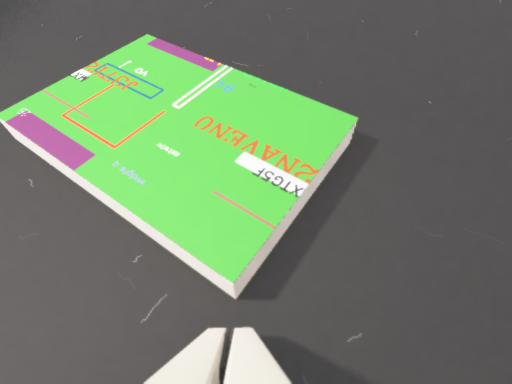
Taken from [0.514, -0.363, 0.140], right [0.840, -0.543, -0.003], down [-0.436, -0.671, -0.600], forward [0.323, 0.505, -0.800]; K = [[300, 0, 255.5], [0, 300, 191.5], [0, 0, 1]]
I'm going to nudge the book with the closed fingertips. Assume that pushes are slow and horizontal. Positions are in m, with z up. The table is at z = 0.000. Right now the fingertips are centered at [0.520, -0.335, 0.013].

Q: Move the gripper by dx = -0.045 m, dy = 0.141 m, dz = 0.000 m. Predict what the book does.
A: It slides along with almost no turn.

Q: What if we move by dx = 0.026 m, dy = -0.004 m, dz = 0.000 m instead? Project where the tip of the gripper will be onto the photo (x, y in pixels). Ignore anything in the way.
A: [289, 304]
